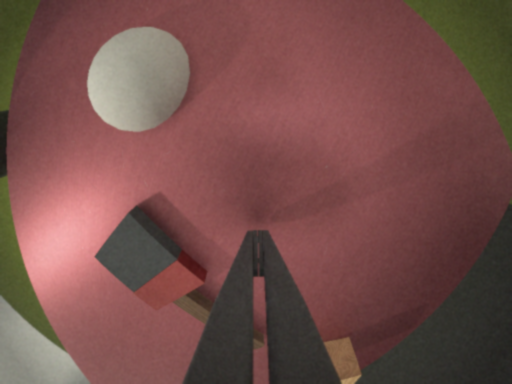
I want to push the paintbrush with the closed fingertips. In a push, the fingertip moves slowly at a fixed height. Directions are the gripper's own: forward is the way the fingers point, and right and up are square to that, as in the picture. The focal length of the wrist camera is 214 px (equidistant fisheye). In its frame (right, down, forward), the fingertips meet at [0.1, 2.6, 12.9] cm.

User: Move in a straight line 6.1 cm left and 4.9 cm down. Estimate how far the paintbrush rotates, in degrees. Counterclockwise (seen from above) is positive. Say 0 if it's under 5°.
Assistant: 0

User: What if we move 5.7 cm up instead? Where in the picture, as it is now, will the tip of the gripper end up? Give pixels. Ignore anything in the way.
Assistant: [255, 139]

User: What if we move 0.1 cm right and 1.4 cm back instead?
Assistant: [260, 247]
